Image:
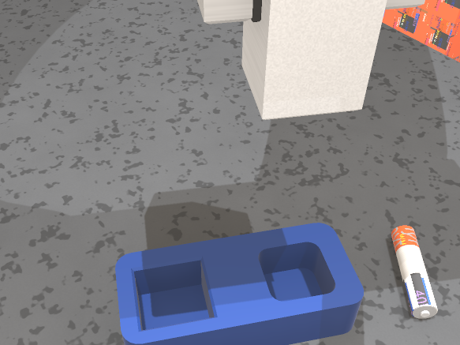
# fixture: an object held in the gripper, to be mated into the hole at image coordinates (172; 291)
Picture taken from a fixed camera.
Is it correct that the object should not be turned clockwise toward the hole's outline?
Yes
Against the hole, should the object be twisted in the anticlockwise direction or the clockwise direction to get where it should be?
anticlockwise
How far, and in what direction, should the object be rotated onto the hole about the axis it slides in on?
3 degrees counterclockwise
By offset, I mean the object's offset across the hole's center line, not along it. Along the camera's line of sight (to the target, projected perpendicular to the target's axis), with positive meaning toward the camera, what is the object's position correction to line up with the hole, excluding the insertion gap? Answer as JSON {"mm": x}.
{"mm": 8}
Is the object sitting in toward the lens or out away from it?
out
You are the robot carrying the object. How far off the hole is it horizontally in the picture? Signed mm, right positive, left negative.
+40 mm
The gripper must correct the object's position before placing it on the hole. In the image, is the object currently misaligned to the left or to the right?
To the right
